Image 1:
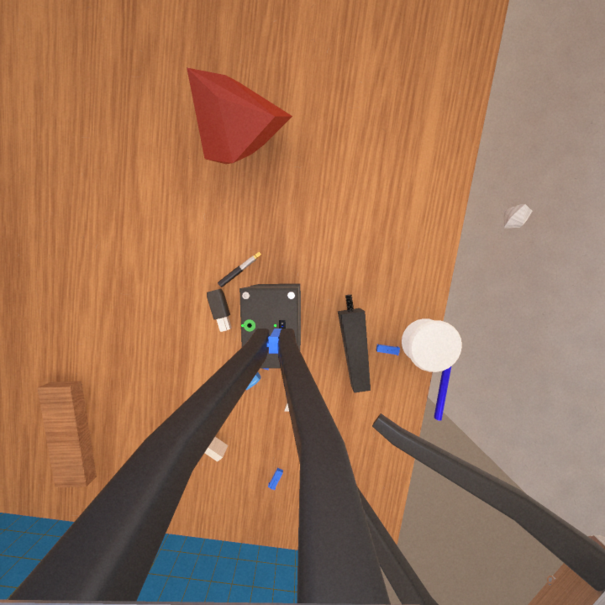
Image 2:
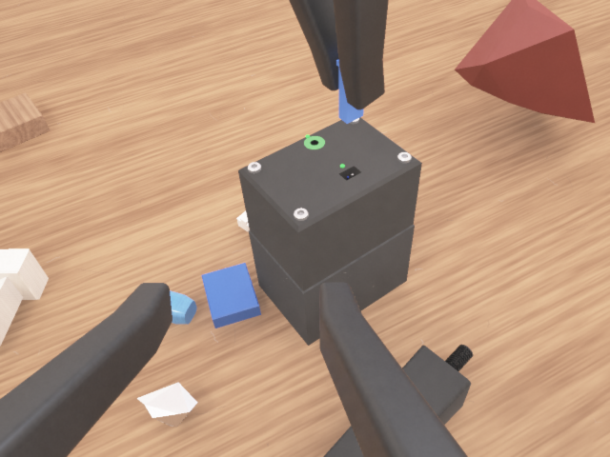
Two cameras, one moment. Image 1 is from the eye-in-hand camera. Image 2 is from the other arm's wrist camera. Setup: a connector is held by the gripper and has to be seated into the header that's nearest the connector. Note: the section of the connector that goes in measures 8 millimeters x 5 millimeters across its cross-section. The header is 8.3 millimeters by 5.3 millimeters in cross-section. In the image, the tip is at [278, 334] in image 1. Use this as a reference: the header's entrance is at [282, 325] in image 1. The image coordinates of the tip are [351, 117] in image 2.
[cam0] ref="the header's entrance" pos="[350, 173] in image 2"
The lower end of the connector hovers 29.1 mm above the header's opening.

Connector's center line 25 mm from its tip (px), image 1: [273, 345]
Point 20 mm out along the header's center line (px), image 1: [279, 331]
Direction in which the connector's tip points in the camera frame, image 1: [0.00, -0.11, 0.99]
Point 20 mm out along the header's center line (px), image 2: [350, 136]
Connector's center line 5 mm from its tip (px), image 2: [351, 106]
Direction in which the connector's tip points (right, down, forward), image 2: [0.05, 0.67, 0.74]
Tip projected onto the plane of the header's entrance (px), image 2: [350, 173]
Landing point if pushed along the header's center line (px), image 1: [282, 325]
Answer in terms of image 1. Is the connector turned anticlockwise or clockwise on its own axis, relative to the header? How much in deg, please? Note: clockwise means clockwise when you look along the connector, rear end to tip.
0°
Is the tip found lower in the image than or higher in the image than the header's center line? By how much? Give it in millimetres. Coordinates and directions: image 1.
Higher, 0.1 mm
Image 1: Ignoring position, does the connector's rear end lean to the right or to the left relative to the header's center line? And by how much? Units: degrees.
0°
